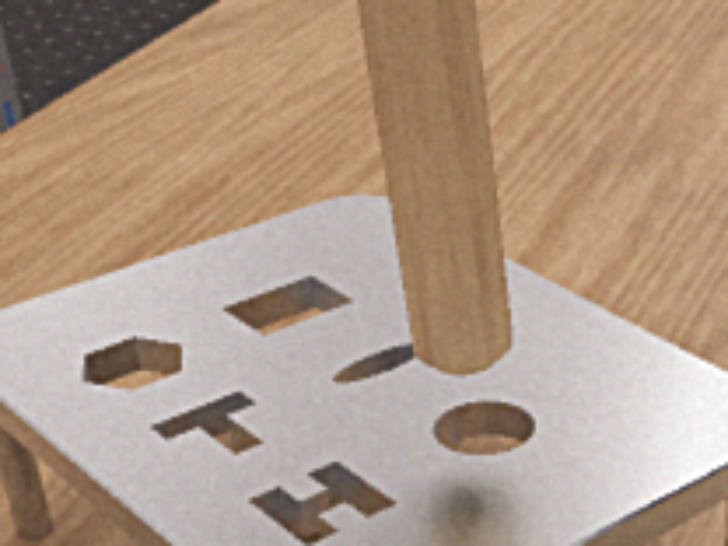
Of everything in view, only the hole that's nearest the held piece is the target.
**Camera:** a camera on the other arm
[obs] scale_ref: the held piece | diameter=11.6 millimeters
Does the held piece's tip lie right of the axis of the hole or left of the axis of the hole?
Left

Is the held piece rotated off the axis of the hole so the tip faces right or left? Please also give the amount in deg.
Right, 3°

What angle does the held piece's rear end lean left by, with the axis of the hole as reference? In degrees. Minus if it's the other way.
3

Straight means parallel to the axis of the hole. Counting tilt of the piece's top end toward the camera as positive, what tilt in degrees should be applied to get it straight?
-3°
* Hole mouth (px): (484, 427)
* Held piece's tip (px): (465, 357)
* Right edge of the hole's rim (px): (535, 424)
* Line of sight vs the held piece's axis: 57°
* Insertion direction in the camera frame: [-0.01, 0.81, 0.59]
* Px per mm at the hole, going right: 8.4
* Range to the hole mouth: 19.9 cm

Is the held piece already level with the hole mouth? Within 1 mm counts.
No
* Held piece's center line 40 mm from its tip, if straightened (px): (440, 14)
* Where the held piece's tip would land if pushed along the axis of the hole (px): (470, 427)
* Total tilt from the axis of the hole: 5°
